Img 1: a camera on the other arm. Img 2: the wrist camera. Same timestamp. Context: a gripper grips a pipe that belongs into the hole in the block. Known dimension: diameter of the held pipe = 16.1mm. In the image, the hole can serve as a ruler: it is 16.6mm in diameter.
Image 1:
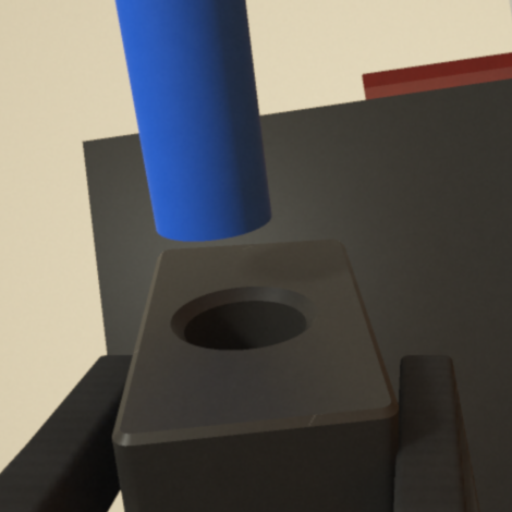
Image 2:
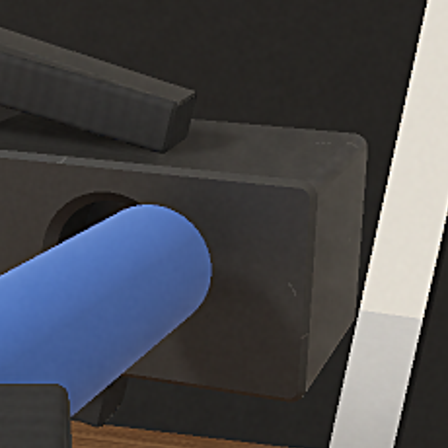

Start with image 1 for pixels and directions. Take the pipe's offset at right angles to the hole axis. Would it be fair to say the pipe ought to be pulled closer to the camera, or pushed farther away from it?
pulled
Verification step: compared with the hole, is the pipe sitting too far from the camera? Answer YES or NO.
YES
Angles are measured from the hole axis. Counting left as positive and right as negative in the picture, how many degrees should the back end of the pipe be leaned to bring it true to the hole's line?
-3°
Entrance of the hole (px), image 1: [245, 315]
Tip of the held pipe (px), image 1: [215, 221]
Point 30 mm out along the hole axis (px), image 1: [227, 95]
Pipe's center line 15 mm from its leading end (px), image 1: [199, 116]
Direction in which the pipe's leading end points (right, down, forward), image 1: [0.05, 0.92, 0.38]
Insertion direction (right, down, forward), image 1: [-0.01, 0.92, 0.38]
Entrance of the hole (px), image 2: [107, 261]
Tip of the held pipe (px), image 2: [150, 266]
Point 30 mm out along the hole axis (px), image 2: [18, 327]
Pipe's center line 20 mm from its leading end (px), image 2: [96, 303]
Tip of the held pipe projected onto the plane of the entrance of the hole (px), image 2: [176, 246]
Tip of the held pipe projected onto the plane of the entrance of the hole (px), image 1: [221, 288]
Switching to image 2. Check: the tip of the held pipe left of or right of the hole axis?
Right
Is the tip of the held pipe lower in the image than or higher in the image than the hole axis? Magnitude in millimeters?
3.2 mm higher
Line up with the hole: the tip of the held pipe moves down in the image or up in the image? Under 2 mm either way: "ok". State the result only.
Down
